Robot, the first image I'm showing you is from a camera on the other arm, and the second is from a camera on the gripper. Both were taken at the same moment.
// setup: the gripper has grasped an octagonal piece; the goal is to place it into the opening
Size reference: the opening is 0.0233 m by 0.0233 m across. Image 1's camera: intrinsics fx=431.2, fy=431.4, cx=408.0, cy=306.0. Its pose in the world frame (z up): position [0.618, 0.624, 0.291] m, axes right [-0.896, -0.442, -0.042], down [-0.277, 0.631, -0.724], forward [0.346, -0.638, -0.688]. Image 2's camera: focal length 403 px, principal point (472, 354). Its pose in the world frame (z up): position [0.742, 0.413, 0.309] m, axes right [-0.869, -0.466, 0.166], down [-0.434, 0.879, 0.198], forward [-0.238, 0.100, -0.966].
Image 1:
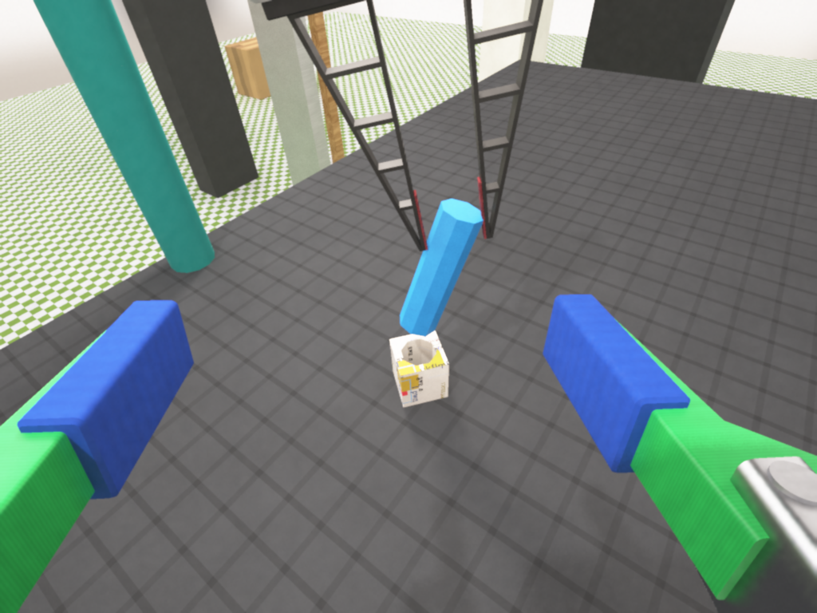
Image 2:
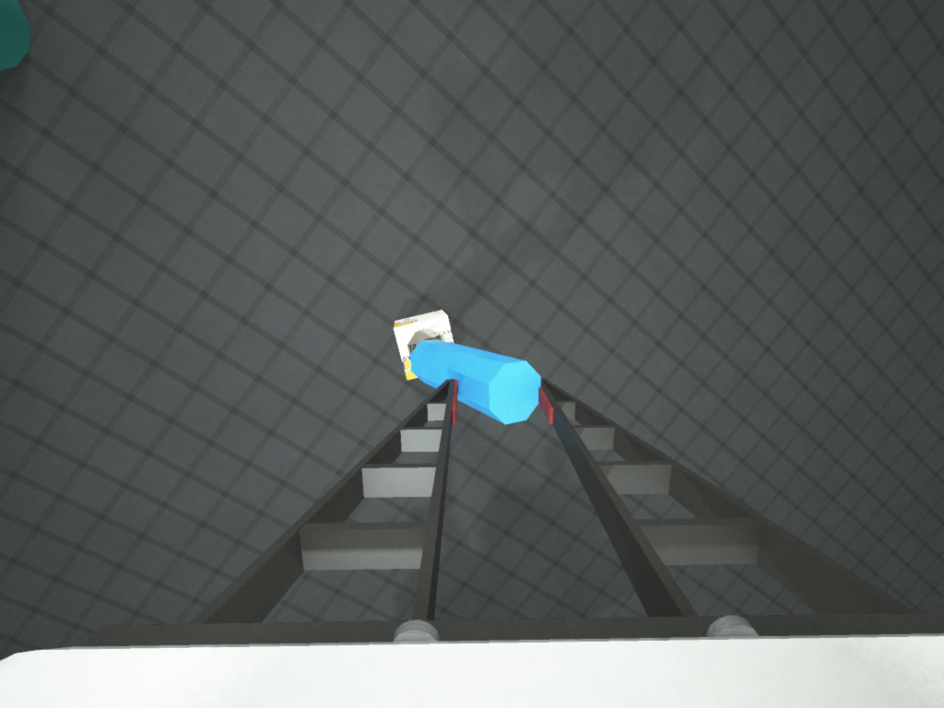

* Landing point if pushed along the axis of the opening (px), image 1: (418, 353)
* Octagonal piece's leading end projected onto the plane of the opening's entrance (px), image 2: (427, 350)
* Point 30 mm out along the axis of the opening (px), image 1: (417, 321)

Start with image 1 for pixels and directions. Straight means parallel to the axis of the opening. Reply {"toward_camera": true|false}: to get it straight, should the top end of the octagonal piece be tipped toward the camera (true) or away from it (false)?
{"toward_camera": true}

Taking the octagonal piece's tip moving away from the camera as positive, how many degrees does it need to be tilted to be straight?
3°
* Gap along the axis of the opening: 30.0 mm

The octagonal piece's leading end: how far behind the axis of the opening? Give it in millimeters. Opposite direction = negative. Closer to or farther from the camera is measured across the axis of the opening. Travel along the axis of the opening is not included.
-1.5
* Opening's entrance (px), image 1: (418, 351)
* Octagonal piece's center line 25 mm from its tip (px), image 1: (428, 294)
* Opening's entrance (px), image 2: (427, 348)
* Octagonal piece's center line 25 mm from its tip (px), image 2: (449, 367)
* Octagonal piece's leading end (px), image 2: (430, 360)

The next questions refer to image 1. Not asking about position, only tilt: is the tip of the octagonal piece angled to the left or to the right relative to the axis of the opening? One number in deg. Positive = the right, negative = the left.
-19

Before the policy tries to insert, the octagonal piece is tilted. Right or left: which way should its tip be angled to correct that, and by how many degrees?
Right, 19 degrees
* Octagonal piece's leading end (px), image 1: (417, 323)

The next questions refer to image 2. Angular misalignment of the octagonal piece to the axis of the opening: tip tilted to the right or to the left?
Left
